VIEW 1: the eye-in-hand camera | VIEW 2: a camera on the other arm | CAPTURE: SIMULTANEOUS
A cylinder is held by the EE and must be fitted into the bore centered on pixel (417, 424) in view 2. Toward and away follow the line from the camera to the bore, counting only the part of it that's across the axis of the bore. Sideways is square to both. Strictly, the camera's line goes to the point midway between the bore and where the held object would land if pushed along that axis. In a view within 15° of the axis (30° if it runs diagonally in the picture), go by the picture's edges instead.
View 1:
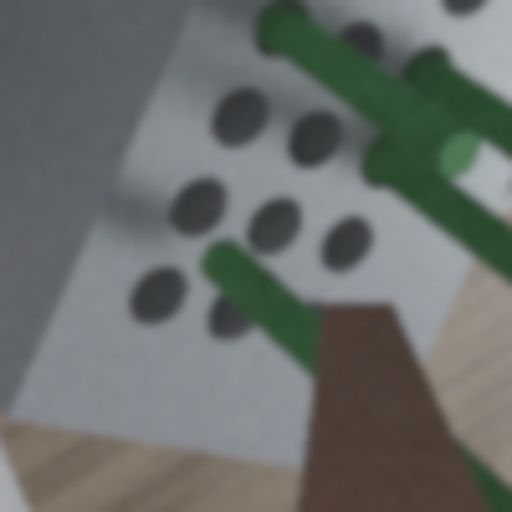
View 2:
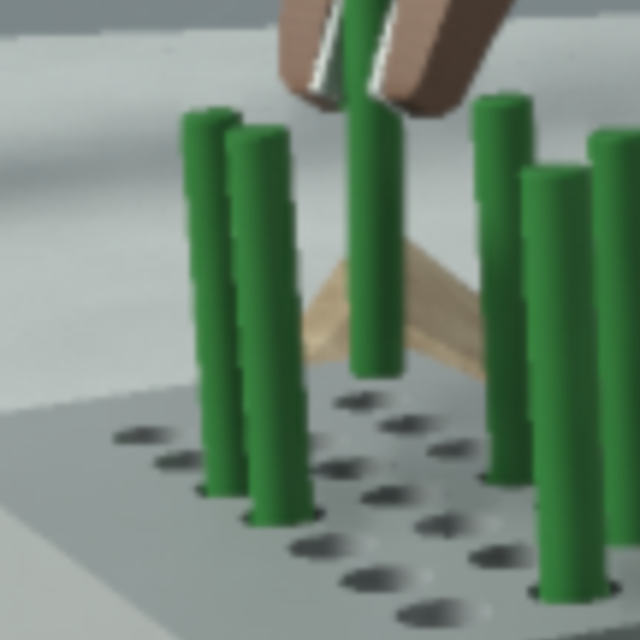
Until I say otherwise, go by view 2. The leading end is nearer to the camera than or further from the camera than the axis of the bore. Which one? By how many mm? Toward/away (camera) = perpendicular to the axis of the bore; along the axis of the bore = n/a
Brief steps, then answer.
View 2: leading end at (378, 374), bore at (417, 424)
View 1: leading end at (220, 258), bore at (199, 207)
Let g be the gap along the axis, d the offset away from view 2's camera, and s the offset to the right in view 2
s ≈ -3.0 mm
In view 2 it looks 4.2 mm out along the axis: 0.97 g + 0.24 d = 4.2
In view 1 it looks 2.2 mm across the axis (down is positive): 1.0 d = 2.2
Solving: g = 3.8 mm, d = 2.2 mm
Final answer: 2.2 mm further
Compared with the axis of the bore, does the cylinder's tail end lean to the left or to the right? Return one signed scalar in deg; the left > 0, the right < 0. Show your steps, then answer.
Leading end at (378, 374)
20 mm back along its center line: (375, 129)
If it were straight, that would be at (363, 129)
The difference has a component of 11.4 px to the right
At about 12.63 px/mm, that's 11.4 / 12.63 = 0.9 mm
Its tail end leans asin(0.9 / 20) = 3° that way, so its leading end points to the left
Final answer: -3
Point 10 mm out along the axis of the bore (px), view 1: (251, 255)
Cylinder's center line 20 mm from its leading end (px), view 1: (328, 357)
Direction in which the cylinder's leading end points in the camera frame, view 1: [-0.44, -0.28, 0.85]
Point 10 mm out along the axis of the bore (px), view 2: (410, 303)
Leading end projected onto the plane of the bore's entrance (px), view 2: (380, 420)
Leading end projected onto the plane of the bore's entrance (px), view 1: (201, 240)
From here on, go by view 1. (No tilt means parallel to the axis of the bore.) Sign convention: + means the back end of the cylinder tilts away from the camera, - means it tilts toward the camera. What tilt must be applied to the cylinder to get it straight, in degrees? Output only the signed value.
+3
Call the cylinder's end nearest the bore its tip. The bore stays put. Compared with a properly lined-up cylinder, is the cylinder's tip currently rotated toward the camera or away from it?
The tip is rotated 3° away from the camera.
